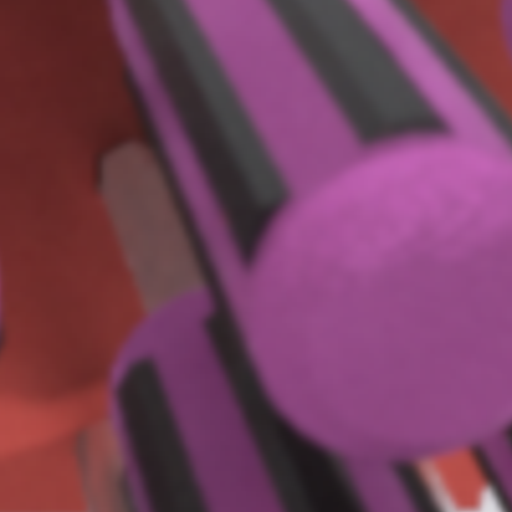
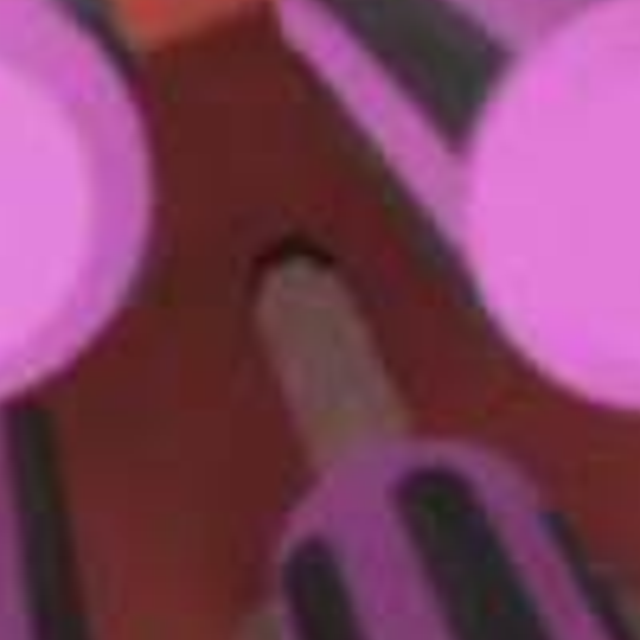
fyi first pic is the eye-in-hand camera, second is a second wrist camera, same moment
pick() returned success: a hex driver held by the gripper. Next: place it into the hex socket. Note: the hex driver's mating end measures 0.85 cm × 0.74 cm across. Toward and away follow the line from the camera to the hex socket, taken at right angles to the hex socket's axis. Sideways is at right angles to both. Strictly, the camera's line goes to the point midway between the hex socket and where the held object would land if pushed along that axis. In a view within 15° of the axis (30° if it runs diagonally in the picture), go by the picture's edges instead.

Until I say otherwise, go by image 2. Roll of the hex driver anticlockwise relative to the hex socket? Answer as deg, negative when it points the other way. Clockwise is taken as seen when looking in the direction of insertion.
-1
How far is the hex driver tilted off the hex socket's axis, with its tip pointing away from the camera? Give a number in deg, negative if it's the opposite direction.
-2
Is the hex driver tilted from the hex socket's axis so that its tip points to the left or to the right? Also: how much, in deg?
Right, 2°
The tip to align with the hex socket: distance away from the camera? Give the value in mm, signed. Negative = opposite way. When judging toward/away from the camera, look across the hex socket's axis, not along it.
-1.0
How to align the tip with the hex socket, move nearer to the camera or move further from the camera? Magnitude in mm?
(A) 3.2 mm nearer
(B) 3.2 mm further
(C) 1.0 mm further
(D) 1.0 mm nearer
D
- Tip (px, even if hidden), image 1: (131, 172)
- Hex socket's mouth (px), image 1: (127, 172)
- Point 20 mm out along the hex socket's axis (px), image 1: (151, 238)
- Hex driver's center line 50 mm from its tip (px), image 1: (204, 341)
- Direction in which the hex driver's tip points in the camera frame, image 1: [0.01, -0.37, 0.93]
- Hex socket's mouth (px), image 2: (293, 276)
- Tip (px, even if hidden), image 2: (298, 297)
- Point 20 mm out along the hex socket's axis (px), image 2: (327, 339)
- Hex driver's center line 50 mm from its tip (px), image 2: (389, 512)
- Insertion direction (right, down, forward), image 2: [0.01, -0.32, 0.95]
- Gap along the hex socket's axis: 3.0 mm
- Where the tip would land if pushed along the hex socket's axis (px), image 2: (293, 288)
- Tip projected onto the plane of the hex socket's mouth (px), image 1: (128, 163)
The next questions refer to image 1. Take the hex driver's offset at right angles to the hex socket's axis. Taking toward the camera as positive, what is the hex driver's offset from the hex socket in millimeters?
1.1 mm
